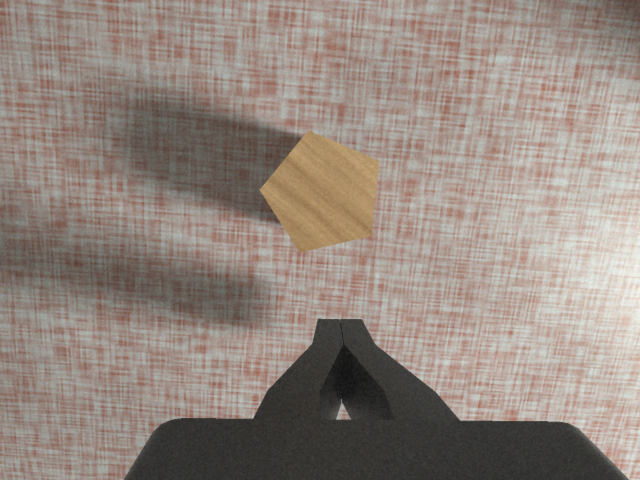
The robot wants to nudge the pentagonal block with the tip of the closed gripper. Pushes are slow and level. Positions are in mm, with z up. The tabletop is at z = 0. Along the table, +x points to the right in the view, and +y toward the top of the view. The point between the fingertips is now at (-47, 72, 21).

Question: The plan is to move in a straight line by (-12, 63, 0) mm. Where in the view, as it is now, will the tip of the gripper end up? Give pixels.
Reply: (307, 184)

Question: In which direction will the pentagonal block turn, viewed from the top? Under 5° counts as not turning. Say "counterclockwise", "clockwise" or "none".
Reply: clockwise

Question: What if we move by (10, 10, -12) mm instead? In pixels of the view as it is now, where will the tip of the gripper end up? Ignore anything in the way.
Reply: (361, 309)

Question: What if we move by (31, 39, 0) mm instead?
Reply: (423, 249)

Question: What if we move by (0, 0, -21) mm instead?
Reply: (336, 323)
